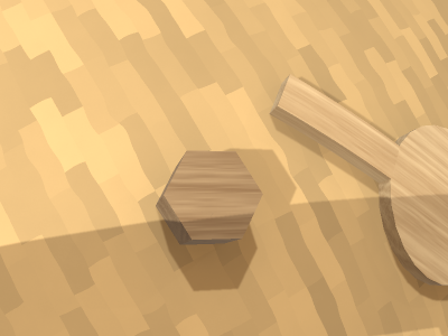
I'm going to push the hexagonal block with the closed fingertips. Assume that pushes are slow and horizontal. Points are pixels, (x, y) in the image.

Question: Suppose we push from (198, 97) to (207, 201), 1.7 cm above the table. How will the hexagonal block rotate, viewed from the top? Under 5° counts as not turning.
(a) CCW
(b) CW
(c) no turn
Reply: c
